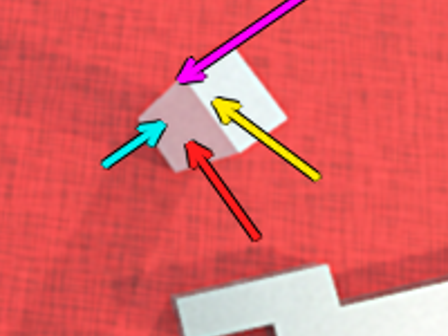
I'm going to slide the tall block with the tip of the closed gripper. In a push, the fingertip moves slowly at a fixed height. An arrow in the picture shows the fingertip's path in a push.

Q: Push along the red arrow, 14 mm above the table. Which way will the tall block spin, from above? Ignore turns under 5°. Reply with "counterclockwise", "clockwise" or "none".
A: none
